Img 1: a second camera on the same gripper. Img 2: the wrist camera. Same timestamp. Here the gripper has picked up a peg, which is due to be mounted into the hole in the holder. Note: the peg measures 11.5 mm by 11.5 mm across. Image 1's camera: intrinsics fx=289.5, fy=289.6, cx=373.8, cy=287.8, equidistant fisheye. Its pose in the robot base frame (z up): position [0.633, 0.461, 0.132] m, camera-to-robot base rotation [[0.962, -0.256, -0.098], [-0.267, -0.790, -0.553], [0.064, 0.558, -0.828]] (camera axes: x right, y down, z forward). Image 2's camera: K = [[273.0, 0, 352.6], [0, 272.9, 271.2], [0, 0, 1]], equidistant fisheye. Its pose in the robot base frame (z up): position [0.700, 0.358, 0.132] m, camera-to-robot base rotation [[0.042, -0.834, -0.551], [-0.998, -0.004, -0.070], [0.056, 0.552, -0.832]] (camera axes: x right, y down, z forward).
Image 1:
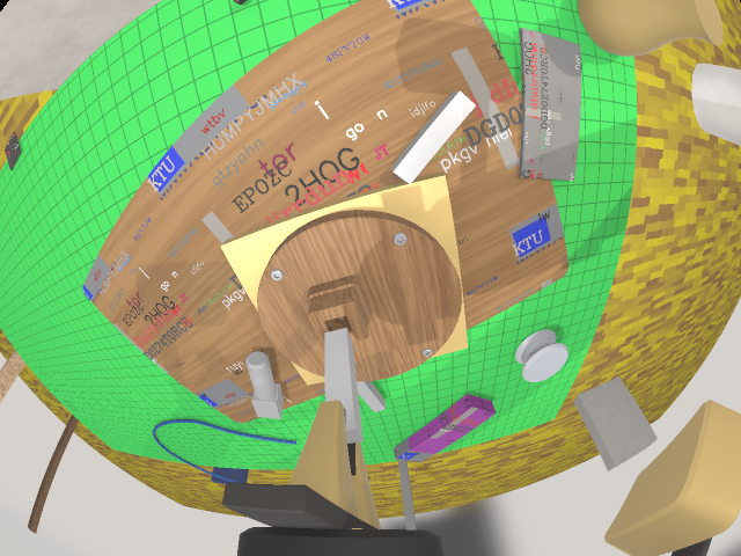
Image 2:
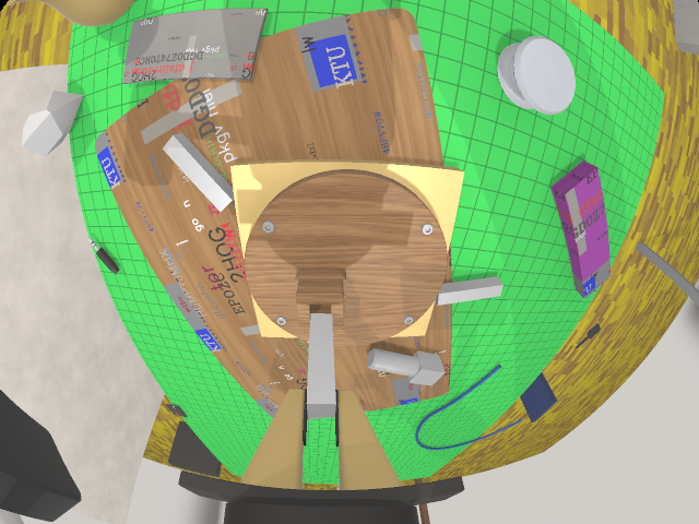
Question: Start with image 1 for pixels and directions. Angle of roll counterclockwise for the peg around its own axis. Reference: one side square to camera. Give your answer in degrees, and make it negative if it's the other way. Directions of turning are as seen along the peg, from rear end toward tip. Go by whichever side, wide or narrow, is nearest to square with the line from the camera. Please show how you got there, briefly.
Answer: Across its tip, its midline runs from (328, 340) to (349, 335)
Square to the camera, that would run from (328, 338) to (350, 337)
So it's rolled about 16° counterclockwise
So: 16

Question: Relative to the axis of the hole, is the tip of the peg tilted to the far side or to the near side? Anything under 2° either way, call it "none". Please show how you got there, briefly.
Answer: If it were straight, the peg would be seen about 44° from end-on
It's seen about 44° from end-on
Its rear end leans 44 - 44 = 0°
So: none

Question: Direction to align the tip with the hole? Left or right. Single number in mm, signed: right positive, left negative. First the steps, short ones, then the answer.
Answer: Tip at (339, 338), hole at (338, 327)
Gap along the axis ≈ 7.6 mm
Pushed straight in, it lands at (339, 328)
Its miss has a component of 0.7 px right
Scale that way ≈ 1.87 px/mm
Offset = 0.7 / 1.87 = 0.4 mm
So: -0.4

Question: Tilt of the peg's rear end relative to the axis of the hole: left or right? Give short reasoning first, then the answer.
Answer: Tip at (339, 338)
30 mm back along its center line: (341, 384)
If it were straight, that would be at (337, 384)
The difference has a component of 4.0 px right
At about 2.27 px/mm, that's 4.0 / 2.27 = 1.8 mm
Its rear end leans asin(1.8 / 30) = 3° that way, so its tip points left
So: right

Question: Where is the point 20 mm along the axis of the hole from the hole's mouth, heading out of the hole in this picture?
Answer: (337, 354)

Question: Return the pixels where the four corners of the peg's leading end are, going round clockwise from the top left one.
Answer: (325, 332), (346, 327), (352, 342), (332, 347)

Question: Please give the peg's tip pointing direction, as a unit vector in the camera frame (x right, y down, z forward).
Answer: [-0.12, -0.56, 0.82]

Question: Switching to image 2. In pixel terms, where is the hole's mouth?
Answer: (320, 312)

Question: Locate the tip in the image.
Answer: (321, 321)

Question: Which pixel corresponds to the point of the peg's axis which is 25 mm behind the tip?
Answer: (321, 355)

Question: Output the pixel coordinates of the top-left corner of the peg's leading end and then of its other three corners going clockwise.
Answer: (310, 313), (332, 313), (331, 329), (311, 328)

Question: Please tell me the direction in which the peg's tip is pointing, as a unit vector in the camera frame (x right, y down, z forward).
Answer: [-0.08, -0.51, 0.86]

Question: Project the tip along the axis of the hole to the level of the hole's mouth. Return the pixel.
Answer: (321, 312)
